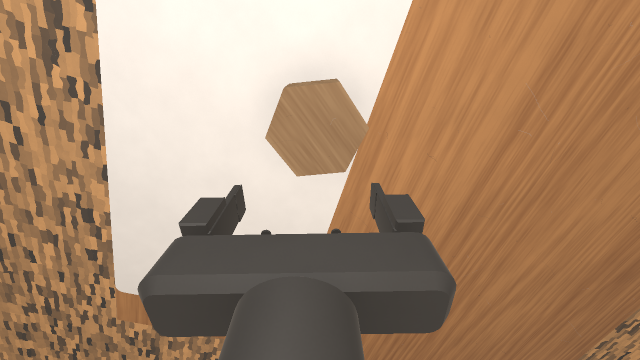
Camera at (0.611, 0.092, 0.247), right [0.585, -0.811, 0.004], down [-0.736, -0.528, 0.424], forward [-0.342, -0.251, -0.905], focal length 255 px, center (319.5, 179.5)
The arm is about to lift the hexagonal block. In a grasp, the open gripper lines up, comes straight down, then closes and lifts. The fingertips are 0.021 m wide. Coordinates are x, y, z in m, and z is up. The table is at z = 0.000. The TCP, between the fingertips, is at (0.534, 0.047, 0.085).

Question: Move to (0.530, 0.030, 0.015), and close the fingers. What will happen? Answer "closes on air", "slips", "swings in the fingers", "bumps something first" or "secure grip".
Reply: slips

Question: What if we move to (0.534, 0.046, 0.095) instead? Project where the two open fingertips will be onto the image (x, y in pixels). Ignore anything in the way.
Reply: (241, 204) and (373, 202)

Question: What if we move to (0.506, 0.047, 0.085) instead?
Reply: (226, 223) and (345, 222)

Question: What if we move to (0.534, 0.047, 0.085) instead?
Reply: (243, 197) and (369, 195)

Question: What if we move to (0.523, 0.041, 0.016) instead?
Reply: (262, 174) and (354, 172)
